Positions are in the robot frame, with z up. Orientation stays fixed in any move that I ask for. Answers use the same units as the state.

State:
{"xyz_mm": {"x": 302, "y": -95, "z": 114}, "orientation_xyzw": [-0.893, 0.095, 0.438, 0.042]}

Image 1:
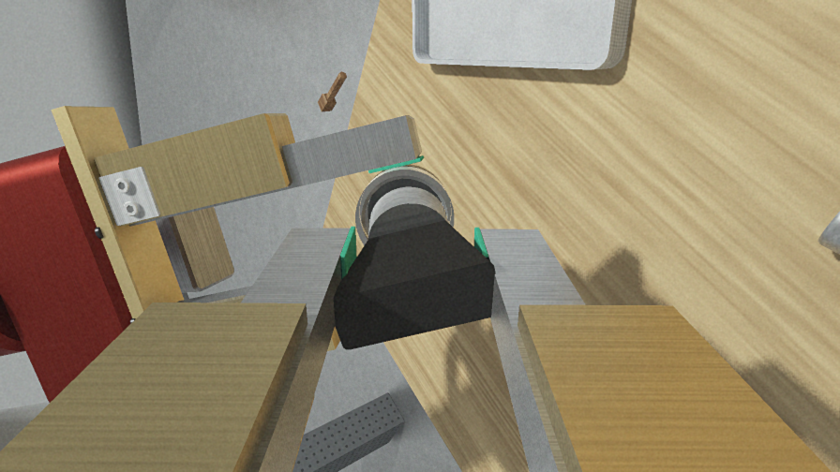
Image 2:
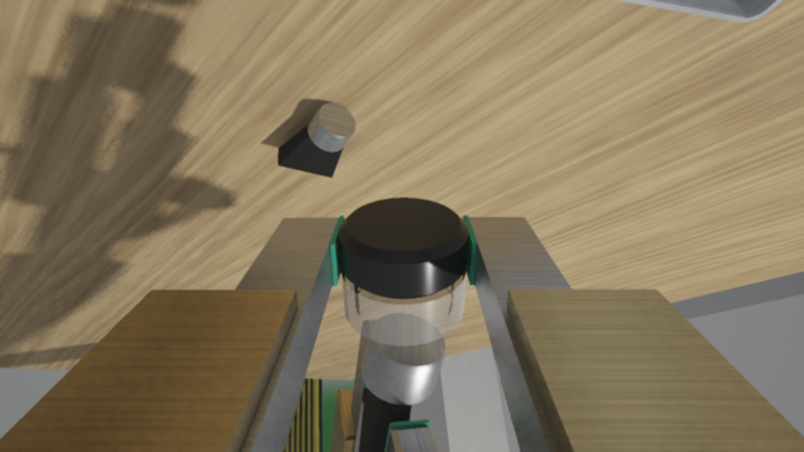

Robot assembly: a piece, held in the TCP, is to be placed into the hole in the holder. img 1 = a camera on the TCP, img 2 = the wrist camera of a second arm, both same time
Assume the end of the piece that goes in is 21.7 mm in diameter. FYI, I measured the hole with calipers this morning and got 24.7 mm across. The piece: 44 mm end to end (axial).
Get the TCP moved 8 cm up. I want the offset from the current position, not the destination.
{"x": 0, "y": 0, "z": 80}
